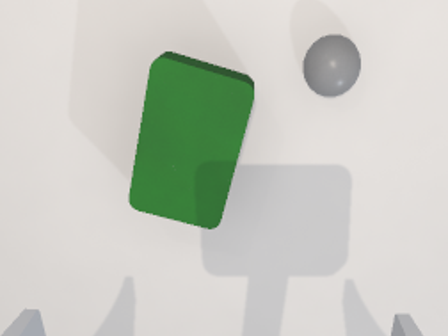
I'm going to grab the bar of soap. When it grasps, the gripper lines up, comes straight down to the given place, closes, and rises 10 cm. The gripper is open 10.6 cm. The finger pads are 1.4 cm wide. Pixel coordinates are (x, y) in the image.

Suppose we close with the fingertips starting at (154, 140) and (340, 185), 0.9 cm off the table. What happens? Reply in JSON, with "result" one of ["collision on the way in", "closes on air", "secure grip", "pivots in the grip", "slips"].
{"result": "collision on the way in"}
